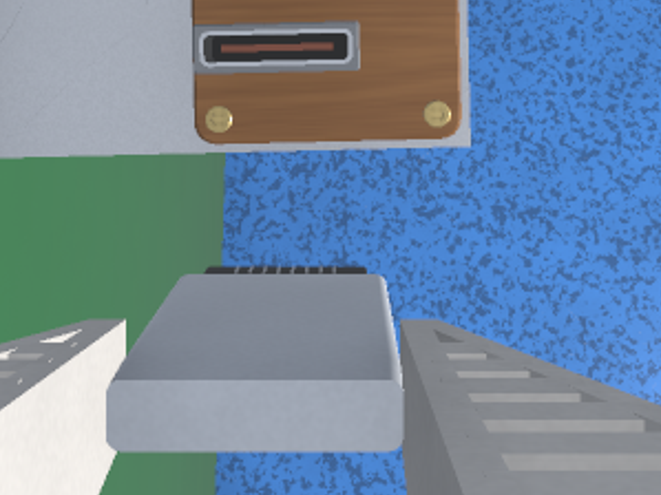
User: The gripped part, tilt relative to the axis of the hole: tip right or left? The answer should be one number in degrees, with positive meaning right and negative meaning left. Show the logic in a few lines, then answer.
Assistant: Tip at (286, 278)
50 mm back along its center line: (256, 407)
If it were straight, that would be at (256, 407)
The difference has a component of 0.0 px left
At about 9.8 px/mm, that's 0.0 / 9.8 = 0.0 mm
Its tail end leans asin(0.0 / 50) = 0° that way
Final answer: 0
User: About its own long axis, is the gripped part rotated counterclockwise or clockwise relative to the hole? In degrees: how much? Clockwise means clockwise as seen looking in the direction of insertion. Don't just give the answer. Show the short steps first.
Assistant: Across its tip, its midline runs from (206, 278) to (366, 278)
Matched to the hole, that would run from (206, 280) to (366, 277)
So it's rolled about 1° clockwise
Final answer: 1° clockwise
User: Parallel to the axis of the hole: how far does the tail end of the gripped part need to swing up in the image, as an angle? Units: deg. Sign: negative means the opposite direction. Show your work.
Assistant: Tip at (286, 278)
50 mm back along its center line: (256, 407)
If it were straight, that would be at (256, 407)
The difference has a component of 0.0 px up in the image
At about 9.8 px/mm, that's 0.0 / 9.8 = 0.0 mm
Its tail end leans asin(0.0 / 50) = 0° that way
Final answer: 0
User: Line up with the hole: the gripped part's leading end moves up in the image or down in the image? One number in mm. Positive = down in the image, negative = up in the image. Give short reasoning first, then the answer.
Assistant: Tip at (286, 278), hole at (276, 47)
Gap along the axis ≈ 20.5 mm
Pushed straight in, it lands at (293, 249)
Its miss has a component of 201.4 px down in the image
Scale that way ≈ 5.54 px/mm
Offset = 201.4 / 5.54 = 36.4 mm
Final answer: -36.4
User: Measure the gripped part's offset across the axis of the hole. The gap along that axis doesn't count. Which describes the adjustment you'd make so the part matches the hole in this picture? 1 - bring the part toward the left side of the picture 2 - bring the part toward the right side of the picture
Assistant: 1
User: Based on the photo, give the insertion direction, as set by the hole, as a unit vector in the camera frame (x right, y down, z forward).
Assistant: [0.00, 0.00, 1.00]
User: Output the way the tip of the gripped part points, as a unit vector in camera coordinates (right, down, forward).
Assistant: [0.00, 0.00, 1.00]
